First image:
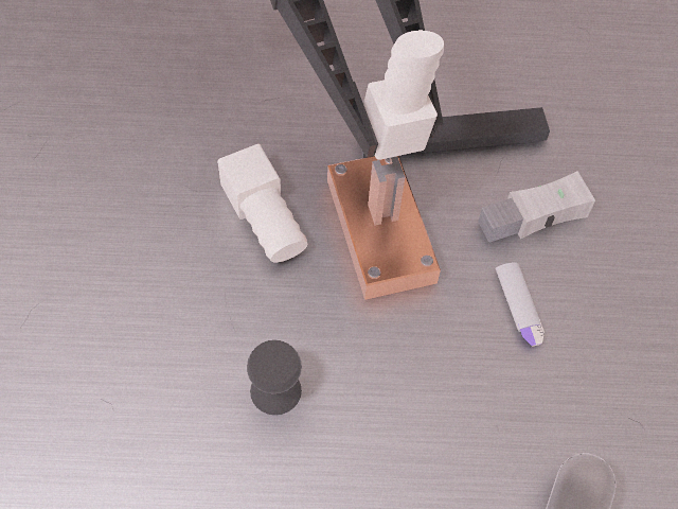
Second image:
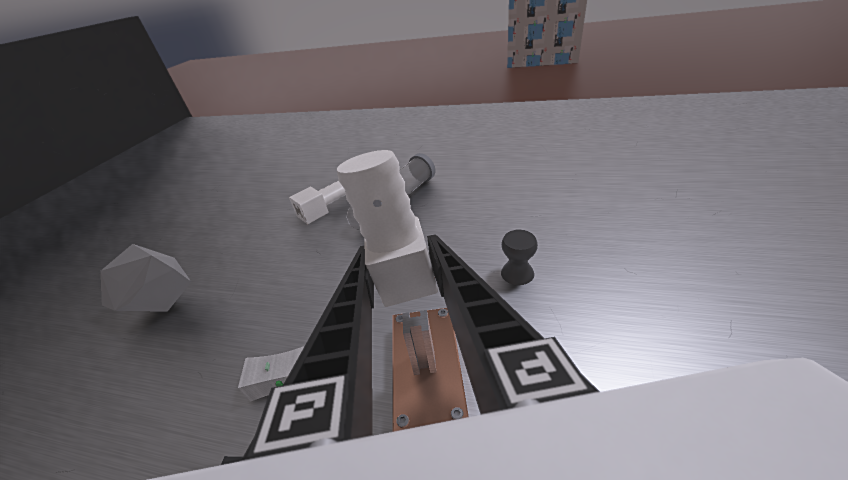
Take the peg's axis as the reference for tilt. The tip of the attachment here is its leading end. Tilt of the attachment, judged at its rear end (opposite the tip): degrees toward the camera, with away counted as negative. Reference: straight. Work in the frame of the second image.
-3°
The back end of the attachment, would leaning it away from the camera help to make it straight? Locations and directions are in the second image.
No
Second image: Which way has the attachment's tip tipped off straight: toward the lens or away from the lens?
Toward the lens, by 3°.
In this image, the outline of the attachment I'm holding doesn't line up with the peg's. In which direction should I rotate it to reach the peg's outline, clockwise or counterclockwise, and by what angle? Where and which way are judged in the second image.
Clockwise, 5°.
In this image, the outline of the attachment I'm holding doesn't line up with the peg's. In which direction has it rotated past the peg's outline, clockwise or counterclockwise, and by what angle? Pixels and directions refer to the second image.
Counterclockwise, 5°.
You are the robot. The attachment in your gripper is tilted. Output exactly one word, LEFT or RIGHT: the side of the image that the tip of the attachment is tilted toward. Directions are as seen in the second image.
RIGHT
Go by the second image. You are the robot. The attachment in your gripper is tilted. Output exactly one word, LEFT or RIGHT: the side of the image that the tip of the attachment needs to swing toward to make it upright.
LEFT
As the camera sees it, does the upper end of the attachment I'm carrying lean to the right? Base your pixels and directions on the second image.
No
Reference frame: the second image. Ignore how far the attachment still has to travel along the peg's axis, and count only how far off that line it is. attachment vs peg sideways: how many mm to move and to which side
1 mm, left
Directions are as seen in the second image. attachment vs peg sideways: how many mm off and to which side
1 mm, right
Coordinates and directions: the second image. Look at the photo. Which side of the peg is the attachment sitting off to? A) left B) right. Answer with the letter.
B
